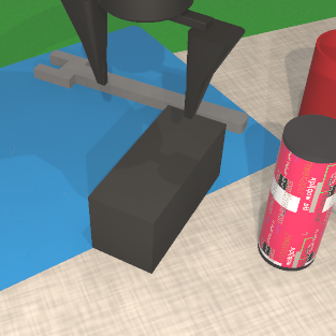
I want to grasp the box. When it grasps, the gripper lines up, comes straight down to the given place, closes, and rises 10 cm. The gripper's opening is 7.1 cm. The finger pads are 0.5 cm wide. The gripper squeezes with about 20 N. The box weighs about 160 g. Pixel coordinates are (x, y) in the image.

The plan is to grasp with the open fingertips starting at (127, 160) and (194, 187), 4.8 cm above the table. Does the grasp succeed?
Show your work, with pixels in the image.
Way in: clear.
The fingers overlap it by 1.9 cm from their tips.
Width at the pads: 6.2 cm
Once gripped, the pads press on it head-on.
Weight: about 160 g
Center of mass: (160, 184), 0.0 cm horizontally from the middle of where it's gripped
The pads can hold that.
Answer: Yes.
